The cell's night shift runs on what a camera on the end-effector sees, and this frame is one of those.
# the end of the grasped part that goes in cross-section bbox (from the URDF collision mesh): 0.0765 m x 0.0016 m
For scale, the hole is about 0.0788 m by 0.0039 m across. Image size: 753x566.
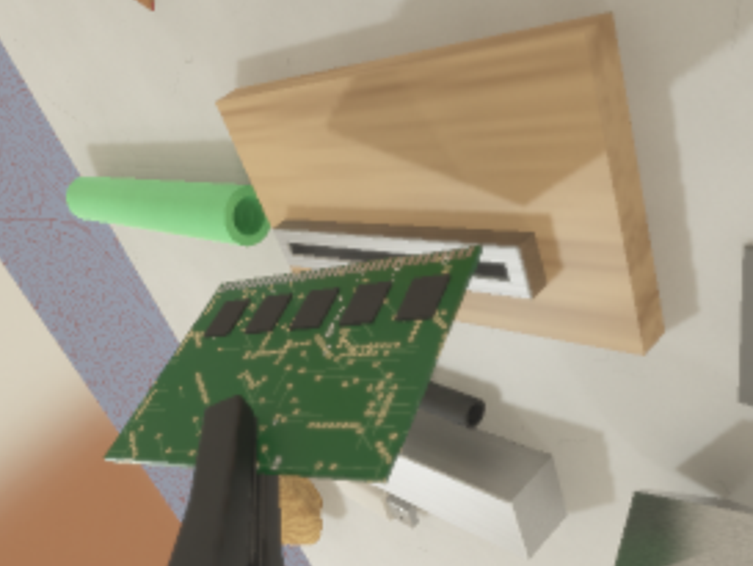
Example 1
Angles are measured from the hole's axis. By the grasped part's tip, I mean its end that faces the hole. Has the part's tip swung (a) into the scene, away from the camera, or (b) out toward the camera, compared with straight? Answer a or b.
a

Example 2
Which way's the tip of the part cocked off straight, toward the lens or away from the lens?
Away

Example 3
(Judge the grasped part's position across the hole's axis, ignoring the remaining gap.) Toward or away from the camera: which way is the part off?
Toward the camera

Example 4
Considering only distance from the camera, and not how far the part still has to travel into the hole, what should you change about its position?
Move it farther from the camera

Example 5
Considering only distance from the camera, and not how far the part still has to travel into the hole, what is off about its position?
It is too close to the camera

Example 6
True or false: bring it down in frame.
True

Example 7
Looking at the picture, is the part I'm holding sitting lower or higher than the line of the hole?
higher

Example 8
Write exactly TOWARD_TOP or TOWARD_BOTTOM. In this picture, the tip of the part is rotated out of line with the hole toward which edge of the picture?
TOWARD_TOP
